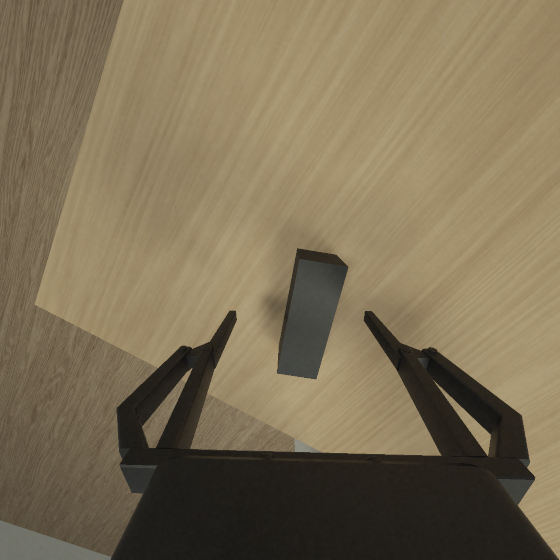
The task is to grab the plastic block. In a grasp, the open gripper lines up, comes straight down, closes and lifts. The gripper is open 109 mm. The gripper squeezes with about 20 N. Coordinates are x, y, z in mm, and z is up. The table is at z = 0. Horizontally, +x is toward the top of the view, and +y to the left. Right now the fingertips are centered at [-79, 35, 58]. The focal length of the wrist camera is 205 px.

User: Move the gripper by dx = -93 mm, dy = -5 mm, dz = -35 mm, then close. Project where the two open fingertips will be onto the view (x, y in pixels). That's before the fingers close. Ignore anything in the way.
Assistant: [253, 370] and [346, 371]

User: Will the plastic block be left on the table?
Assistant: Yes.

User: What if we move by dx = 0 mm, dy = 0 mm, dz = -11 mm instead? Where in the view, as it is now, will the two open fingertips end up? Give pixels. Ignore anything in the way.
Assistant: [239, 309] and [359, 309]

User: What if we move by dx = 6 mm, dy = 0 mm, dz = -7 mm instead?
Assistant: [237, 305] and [362, 305]
